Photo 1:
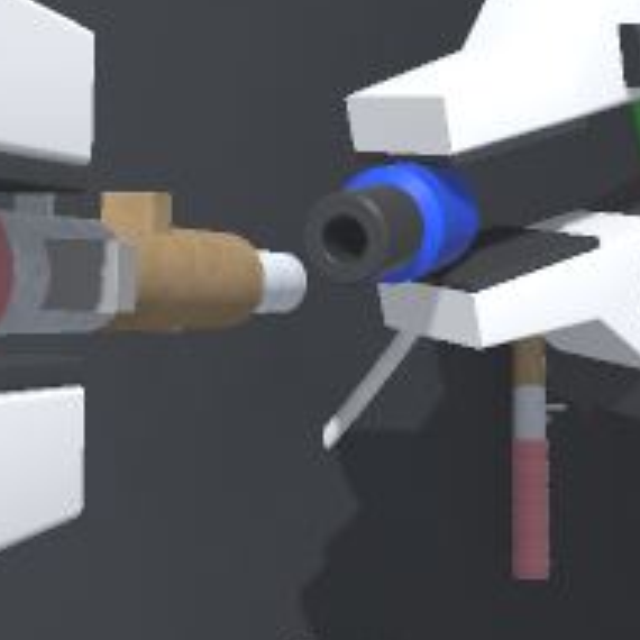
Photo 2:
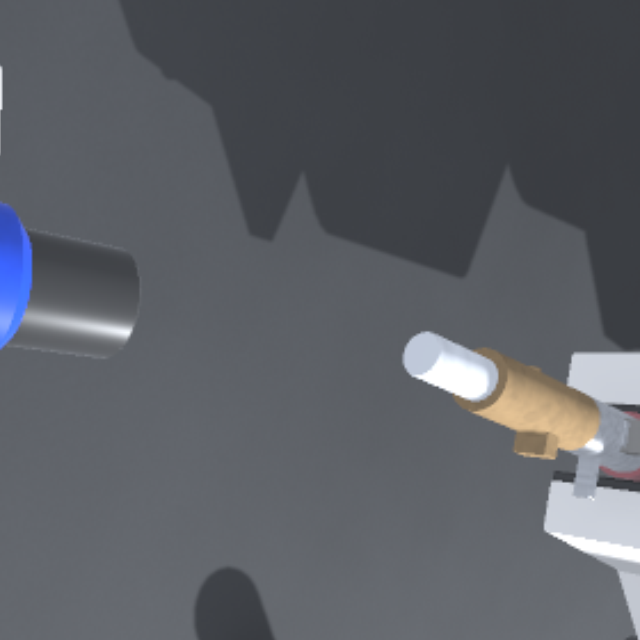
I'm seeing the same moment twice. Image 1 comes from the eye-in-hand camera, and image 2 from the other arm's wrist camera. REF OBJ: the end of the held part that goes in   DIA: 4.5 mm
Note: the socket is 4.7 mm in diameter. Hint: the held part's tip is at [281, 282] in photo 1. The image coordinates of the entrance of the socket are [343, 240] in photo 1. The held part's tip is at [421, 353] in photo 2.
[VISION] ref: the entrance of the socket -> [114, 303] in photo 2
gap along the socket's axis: 29 mm
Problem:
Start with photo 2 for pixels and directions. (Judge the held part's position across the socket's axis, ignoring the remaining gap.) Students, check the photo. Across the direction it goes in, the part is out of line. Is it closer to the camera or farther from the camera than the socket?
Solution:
Closer
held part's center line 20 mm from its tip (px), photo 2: [543, 408]
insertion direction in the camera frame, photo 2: [-0.82, -0.14, -0.55]
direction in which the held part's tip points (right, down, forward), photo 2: [-0.79, -0.31, -0.52]
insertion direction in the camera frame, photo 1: [0.40, -0.19, 0.90]
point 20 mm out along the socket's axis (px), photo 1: [245, 271]
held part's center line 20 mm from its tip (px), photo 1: [132, 277]
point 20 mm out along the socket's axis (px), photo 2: [293, 334]
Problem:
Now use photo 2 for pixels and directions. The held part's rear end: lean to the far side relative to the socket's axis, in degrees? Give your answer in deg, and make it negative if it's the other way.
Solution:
-1.3
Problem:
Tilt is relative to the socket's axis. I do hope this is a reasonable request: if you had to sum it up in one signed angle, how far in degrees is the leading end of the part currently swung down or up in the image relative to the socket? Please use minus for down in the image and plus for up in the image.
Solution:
+10.0°
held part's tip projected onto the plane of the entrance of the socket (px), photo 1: [420, 233]
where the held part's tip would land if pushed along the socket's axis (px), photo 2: [165, 309]
